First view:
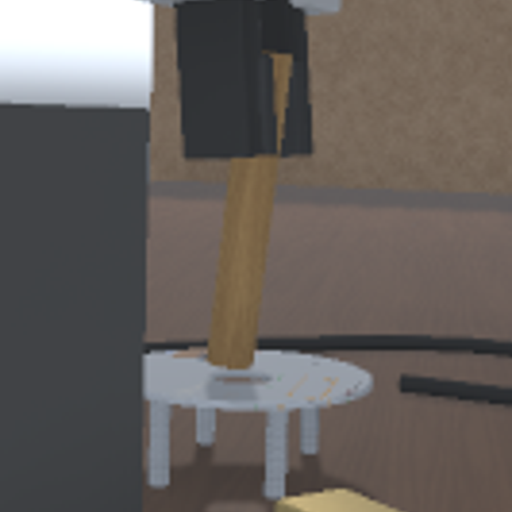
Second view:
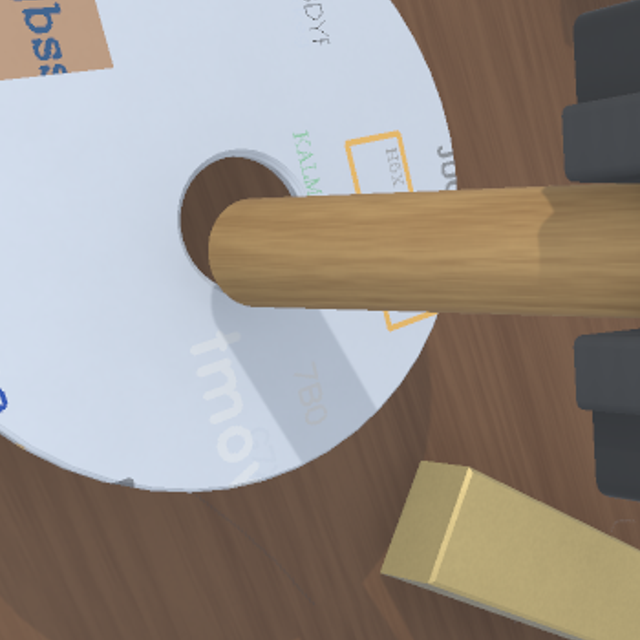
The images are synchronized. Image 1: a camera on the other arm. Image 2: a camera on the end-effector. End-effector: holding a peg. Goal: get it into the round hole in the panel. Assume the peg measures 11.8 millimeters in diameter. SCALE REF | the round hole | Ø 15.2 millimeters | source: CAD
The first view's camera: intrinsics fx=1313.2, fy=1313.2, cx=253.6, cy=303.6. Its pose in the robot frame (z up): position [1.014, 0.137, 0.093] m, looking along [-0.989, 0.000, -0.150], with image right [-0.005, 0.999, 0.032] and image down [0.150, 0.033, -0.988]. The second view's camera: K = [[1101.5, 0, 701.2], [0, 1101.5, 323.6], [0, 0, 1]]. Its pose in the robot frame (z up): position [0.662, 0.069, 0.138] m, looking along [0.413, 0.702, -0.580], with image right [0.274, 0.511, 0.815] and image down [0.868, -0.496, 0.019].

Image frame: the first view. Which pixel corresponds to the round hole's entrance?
[241, 376]

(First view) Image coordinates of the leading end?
[229, 362]

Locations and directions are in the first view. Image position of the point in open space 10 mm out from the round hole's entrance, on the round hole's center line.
[242, 337]

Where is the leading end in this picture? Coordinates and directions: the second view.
[255, 252]

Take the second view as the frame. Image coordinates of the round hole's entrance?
[249, 224]

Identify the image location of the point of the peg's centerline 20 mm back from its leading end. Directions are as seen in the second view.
[391, 252]

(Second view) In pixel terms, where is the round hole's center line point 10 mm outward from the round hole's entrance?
[303, 220]

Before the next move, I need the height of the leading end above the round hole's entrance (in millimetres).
4

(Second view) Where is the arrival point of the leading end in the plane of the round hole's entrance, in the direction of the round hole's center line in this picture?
[235, 253]

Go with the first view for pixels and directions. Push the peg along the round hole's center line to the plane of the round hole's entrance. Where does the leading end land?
[229, 378]

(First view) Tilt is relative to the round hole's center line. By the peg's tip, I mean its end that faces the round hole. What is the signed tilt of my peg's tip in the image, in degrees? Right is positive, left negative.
-5°

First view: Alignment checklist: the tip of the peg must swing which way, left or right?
right

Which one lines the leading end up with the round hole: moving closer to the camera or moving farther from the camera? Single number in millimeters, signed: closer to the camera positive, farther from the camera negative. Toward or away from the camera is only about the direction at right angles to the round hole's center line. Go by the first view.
-2

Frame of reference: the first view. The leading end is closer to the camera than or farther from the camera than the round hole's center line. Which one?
Closer

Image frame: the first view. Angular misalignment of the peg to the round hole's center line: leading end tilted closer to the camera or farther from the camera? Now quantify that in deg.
4° farther

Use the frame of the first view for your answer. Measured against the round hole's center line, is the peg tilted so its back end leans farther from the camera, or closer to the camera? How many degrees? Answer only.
4° closer
